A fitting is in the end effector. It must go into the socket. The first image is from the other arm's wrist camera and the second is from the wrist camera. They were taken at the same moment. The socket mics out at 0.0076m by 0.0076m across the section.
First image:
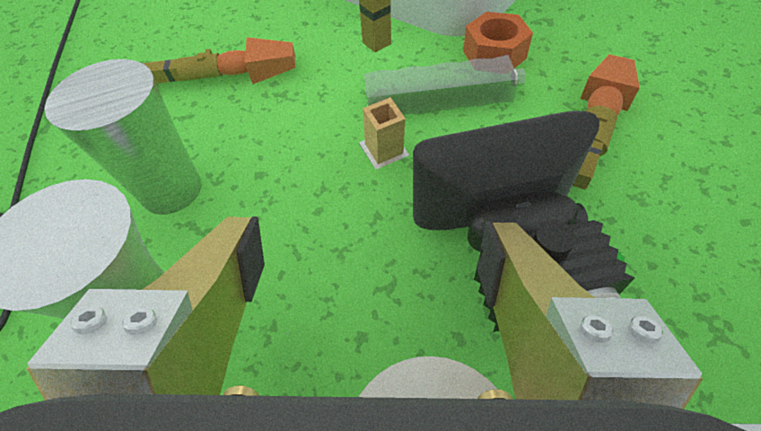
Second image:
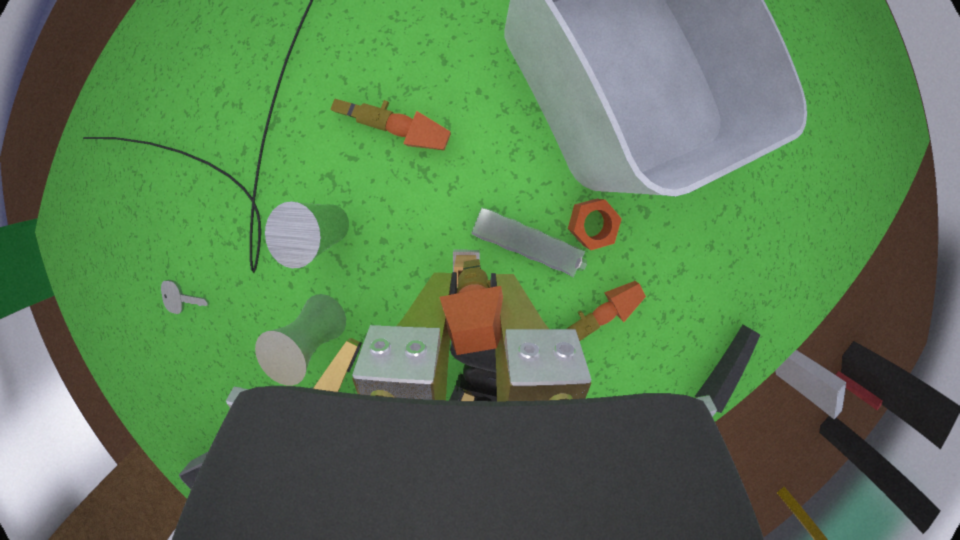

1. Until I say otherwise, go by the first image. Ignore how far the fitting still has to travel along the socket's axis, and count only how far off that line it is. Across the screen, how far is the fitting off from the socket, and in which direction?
2.1 mm to the left
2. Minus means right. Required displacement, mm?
-2.1 mm
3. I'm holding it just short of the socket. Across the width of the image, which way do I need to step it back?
To the right.
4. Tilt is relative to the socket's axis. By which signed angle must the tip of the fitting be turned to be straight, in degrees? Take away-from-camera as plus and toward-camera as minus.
+4°
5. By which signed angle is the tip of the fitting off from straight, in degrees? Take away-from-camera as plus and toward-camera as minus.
-4°
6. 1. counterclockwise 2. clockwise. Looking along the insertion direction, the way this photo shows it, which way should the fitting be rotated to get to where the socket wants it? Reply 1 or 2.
2
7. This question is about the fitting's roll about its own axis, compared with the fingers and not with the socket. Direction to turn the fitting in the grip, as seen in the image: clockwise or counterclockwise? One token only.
clockwise
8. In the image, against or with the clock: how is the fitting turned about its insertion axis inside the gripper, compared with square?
against the clock
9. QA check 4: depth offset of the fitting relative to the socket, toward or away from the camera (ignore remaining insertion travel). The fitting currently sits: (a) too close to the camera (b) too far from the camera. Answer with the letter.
b
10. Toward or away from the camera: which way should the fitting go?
Toward the camera
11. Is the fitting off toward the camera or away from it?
away
